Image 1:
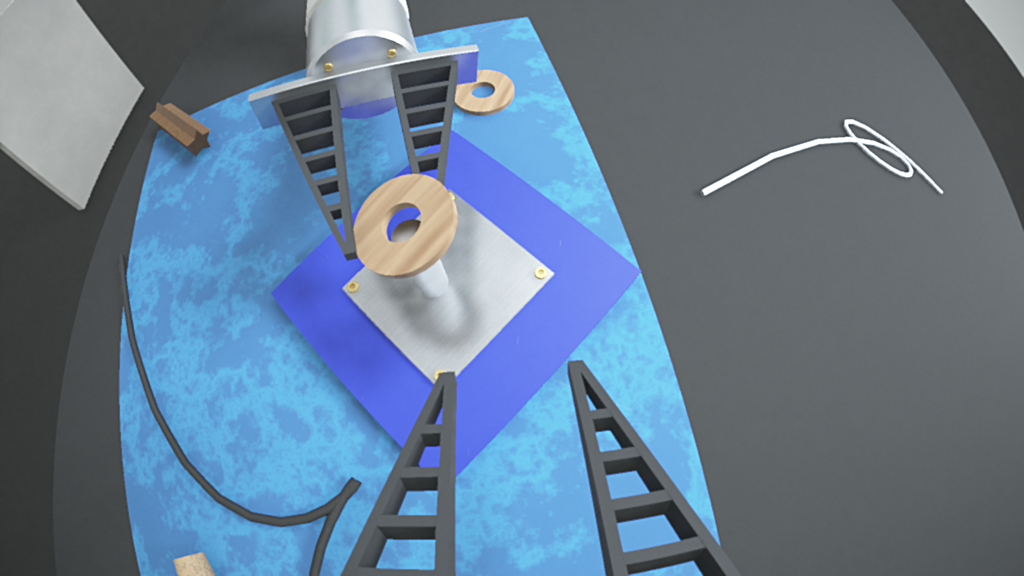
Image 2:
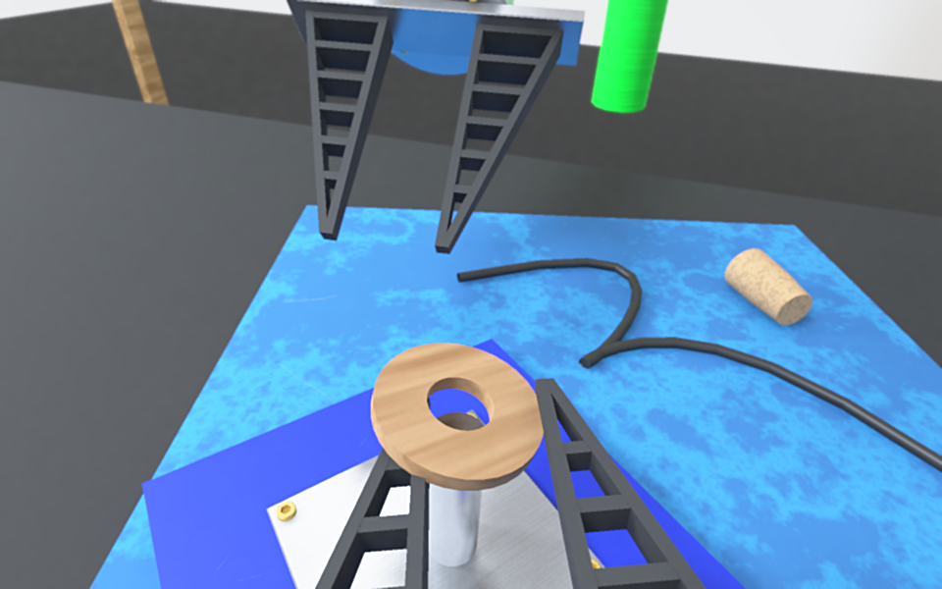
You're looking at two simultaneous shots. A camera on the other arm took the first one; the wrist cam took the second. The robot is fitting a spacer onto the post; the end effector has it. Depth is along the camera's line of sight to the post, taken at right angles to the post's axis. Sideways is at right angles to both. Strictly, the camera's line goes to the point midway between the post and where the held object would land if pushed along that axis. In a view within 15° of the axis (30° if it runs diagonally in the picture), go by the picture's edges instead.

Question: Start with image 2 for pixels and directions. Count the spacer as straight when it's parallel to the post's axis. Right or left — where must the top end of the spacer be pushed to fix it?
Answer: It must be pushed to the left.
